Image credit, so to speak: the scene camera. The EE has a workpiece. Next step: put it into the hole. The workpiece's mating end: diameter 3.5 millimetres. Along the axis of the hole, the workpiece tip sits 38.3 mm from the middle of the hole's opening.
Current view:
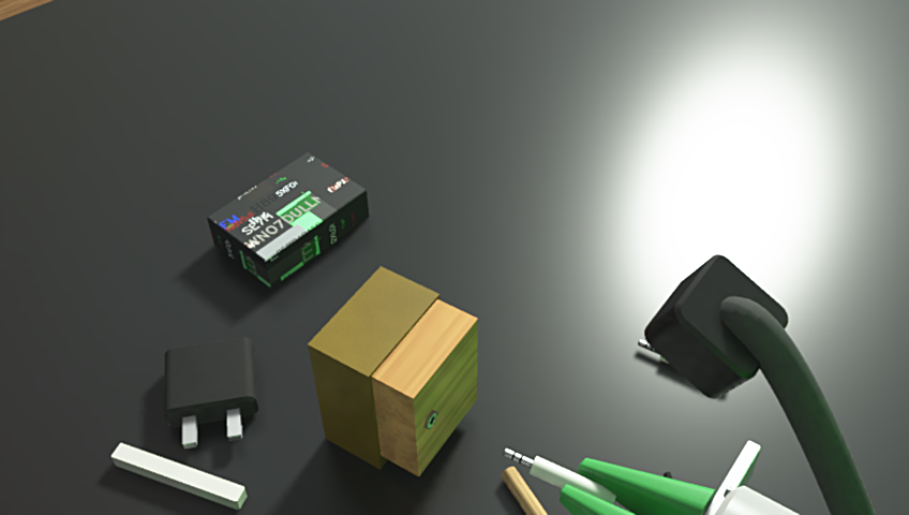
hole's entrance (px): x=432, y=420
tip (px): x=504, y=451
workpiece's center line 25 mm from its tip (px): x=556, y=475
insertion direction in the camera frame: [-0.84, -0.38, 0.38]
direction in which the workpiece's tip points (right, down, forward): [-0.90, -0.36, 0.25]
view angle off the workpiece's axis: 83°
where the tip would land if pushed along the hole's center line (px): x=430, y=413
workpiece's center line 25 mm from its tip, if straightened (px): x=554, y=478
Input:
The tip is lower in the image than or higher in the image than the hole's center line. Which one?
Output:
higher
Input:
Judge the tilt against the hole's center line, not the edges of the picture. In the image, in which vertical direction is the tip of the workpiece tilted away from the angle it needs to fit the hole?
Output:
Down
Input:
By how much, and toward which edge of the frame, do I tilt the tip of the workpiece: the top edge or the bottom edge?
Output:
4° toward the top edge
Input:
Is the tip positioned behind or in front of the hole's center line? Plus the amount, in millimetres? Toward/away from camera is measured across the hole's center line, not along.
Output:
6.2 mm in front
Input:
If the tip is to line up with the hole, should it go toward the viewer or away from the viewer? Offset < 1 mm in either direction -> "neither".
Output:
away
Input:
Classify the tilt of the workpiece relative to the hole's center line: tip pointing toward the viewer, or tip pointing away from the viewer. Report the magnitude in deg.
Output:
7° toward
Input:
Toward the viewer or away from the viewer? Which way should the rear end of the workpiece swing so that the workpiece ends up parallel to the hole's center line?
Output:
toward
